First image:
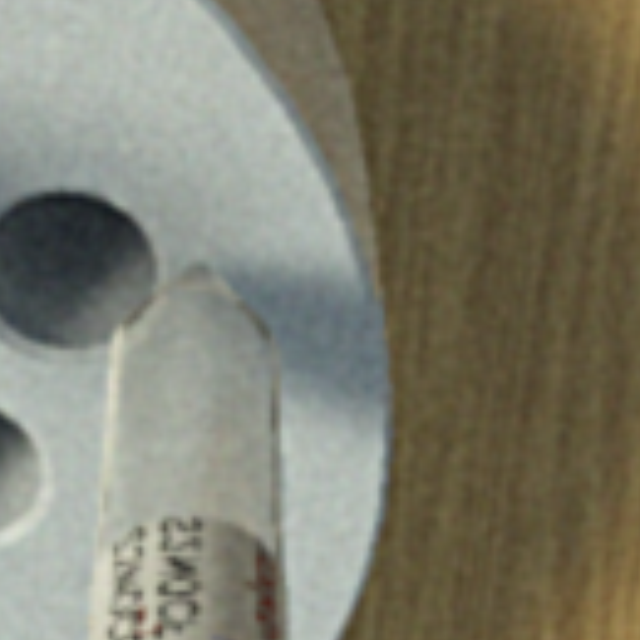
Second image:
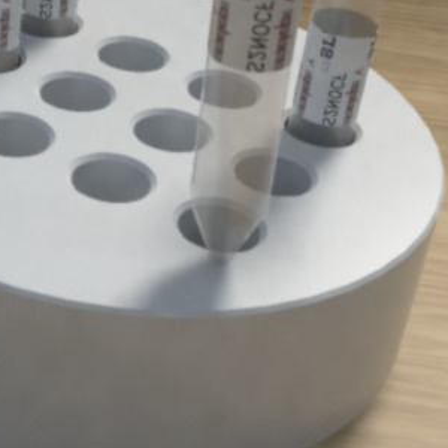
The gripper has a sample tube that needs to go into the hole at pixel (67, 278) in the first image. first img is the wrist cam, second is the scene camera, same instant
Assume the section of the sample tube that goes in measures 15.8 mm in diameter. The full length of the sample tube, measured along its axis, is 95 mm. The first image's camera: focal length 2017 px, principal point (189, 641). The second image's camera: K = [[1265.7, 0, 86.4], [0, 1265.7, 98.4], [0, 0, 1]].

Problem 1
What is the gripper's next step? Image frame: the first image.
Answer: Swing the sample tube's rear end 2 degrees closer to the camera, pivoting on its tip. Move the sample tube 1.28 cm left and 0.09 cm farther from the camera. Then slide it straight in.
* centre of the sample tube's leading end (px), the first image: (196, 280)
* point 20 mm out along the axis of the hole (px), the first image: (55, 389)
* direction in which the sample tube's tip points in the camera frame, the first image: [0.01, -0.67, 0.74]
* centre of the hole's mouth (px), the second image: (219, 224)
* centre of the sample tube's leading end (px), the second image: (220, 258)
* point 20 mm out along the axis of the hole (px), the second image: (234, 144)
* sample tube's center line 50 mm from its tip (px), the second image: (251, 38)
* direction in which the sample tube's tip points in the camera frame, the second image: [-0.07, 0.87, 0.48]
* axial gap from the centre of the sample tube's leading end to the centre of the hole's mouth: 0.02 cm
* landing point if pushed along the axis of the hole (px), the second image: (220, 259)
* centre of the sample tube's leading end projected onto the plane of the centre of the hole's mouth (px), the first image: (196, 278)
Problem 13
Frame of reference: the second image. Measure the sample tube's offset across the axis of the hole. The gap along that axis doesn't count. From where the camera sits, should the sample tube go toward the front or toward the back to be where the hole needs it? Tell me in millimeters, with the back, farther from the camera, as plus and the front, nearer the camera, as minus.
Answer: +12.7 mm
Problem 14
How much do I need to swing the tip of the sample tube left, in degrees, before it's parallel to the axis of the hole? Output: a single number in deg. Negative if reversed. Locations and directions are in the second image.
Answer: 2
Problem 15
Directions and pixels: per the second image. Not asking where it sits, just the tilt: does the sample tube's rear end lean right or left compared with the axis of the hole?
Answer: left
